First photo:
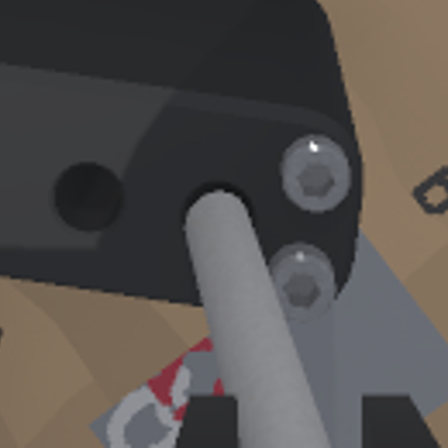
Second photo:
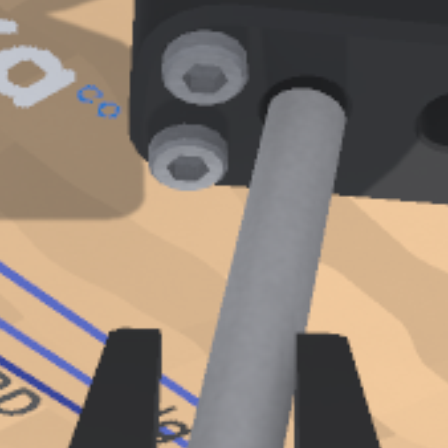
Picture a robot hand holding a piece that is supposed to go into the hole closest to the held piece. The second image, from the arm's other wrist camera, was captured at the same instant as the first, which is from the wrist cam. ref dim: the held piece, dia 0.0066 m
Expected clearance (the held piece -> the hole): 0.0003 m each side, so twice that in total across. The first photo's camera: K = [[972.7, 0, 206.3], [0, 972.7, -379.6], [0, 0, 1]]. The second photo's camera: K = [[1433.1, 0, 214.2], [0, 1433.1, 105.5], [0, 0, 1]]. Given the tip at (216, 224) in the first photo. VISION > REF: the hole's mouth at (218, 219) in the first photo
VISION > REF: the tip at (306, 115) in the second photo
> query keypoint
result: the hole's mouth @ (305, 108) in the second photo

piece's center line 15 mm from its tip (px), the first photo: (248, 328)
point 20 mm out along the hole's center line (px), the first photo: (213, 368)
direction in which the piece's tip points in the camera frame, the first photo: [-0.17, 0.00, 0.99]
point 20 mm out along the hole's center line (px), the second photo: (317, 303)
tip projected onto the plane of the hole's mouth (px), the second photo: (306, 108)
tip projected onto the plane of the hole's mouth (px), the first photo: (216, 219)

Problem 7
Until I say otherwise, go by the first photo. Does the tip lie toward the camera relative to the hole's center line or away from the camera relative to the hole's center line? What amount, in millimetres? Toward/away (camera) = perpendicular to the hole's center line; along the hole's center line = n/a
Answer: 0.0 mm

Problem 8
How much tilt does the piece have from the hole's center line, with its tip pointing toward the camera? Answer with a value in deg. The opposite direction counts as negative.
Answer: -1

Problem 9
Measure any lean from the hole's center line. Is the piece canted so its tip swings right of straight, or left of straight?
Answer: Left

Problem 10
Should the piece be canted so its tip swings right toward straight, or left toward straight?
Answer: Right

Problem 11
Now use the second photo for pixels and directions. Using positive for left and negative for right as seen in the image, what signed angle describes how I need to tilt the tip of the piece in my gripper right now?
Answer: 12°

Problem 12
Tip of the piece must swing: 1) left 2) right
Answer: 1

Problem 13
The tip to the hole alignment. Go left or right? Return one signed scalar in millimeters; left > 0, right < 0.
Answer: 0.1
